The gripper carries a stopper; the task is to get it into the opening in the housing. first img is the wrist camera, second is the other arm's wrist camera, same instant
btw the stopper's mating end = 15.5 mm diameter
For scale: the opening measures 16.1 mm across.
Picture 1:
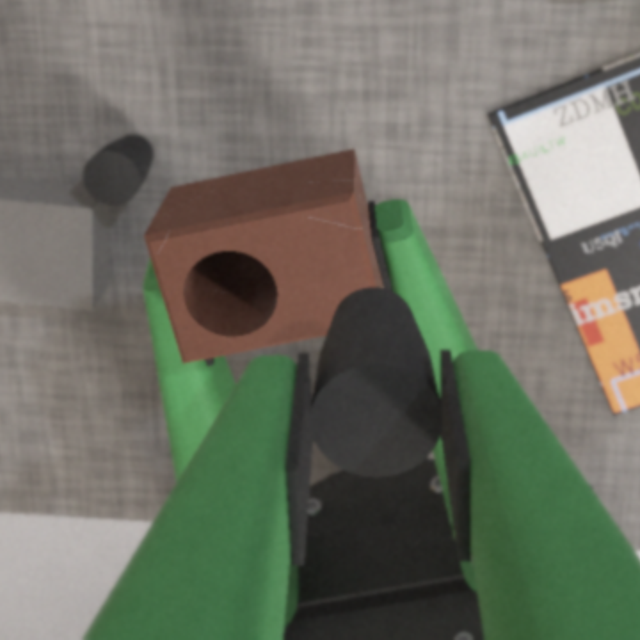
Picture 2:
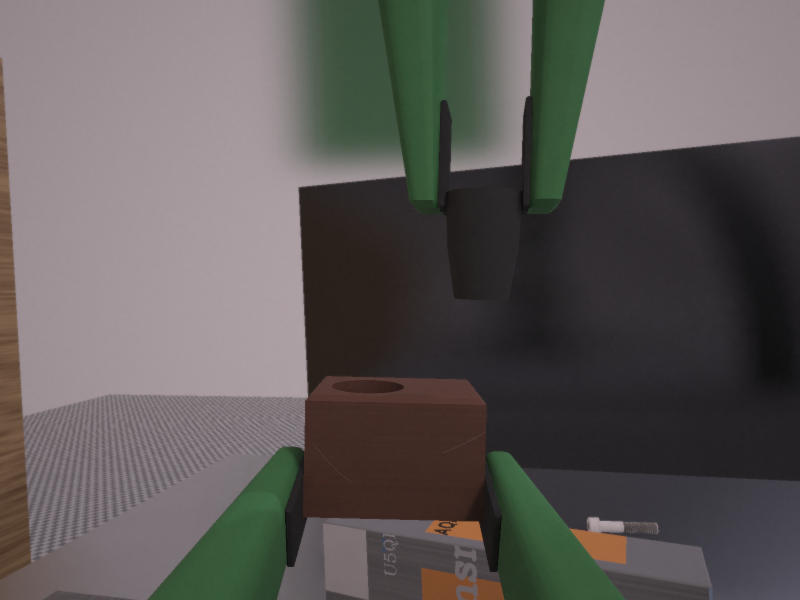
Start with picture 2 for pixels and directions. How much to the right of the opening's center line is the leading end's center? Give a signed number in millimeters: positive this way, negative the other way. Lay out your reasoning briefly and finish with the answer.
Leading end at [481, 298], opening at [368, 386]
Gap along the axis ≈ 20.0 mm
Pushed straight in, it lands at [478, 388]
Its miss has a component of 110.6 px to the right
Scale that way ≈ 4.53 px/mm
Offset = 110.6 / 4.53 = 24.4 mm
Answer: 24.4
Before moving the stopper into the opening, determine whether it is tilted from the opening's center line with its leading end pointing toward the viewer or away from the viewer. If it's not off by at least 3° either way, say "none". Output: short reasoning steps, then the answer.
If it were straight, the stopper would be seen about 89° from end-on
It's seen about 87° from end-on
Its back end leans 89 - 87 = 2° toward the viewer, so its leading end points away from the viewer
Answer: none
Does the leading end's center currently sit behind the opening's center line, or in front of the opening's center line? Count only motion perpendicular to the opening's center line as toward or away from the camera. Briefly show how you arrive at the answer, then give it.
Picture 2: leading end at [481, 298], opening at [368, 386]
Picture 1: leading end at [373, 323], opening at [230, 294]
Let g be the gap along the axis, d the offset away from picture 2's camera, and s the offset to the right in picture 2
s ≈ 24.4 mm
In picture 2 it looks 19.4 mm out along the axis: 0.98 g + 0.18 d - 0.02 s = 19.4
In picture 1 it looks -1.5 mm out along the axis: 0.47 g - 0.79 d - 0.39 s = -1.5
Solving: g = 20.0 mm, d = 1.7 mm
Answer: behind
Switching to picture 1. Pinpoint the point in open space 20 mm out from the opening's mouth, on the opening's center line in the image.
[212, 356]
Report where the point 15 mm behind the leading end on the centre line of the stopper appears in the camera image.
[375, 383]
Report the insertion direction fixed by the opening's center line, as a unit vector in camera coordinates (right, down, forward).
[0.01, -0.27, 0.96]
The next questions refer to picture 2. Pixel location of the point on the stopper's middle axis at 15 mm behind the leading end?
[482, 229]
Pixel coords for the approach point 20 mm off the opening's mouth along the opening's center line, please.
[370, 295]
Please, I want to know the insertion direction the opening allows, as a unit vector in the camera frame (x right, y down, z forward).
[-0.02, 1.00, 0.02]
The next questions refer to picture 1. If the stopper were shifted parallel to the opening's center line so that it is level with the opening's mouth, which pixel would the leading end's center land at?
[371, 264]
